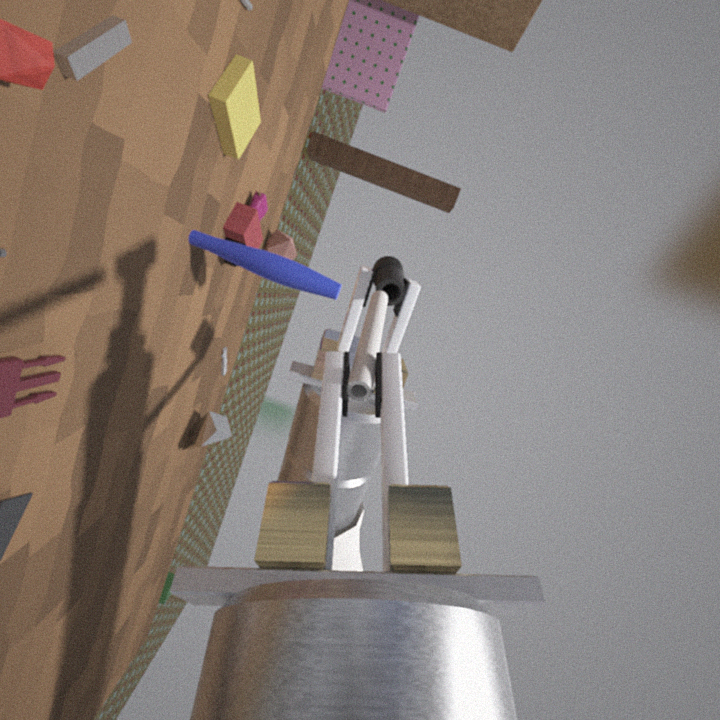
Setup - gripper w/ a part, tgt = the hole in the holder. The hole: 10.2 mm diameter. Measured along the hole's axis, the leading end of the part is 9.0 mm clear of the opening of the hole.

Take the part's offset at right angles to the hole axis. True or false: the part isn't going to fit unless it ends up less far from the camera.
False

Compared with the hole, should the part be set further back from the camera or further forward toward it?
Further back

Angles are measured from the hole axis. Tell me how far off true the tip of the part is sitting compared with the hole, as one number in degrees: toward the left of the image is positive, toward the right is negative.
-6°

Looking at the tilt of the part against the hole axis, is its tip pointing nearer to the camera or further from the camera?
Further

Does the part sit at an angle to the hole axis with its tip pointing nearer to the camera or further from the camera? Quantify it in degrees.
Further, 3°
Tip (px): (379, 298)
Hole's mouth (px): (390, 292)
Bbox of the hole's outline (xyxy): [381, 284, 399, 300]
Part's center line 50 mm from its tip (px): (369, 341)
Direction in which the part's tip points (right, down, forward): [0.13, -0.52, 0.85]
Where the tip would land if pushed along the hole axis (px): (379, 292)
